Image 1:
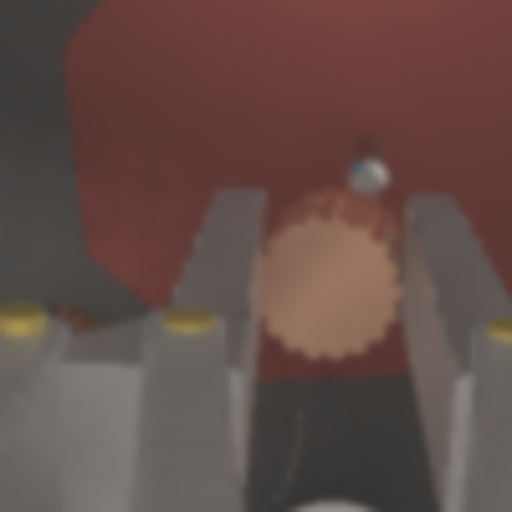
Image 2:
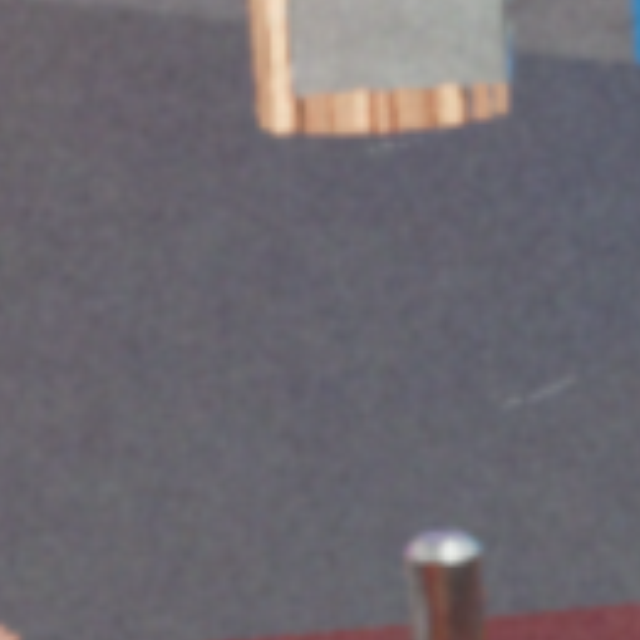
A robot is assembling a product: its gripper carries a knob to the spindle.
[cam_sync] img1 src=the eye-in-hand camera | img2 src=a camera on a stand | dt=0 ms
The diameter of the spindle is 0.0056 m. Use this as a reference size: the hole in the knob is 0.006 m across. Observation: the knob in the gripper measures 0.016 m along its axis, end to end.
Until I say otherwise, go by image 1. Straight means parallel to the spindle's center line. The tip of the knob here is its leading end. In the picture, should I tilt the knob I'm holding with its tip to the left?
Yes

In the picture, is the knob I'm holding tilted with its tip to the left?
No

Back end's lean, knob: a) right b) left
b

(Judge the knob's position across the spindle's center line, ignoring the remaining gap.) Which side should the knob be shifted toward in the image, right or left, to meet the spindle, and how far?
Right, 4 mm

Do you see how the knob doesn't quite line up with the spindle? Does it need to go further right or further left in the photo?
It needs to go further right.

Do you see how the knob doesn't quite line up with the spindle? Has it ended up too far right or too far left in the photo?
It's ended up too far left.

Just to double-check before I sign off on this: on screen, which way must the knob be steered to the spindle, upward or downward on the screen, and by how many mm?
Upward, 2 mm

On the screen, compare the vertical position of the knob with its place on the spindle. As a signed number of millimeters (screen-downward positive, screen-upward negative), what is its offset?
+2 mm
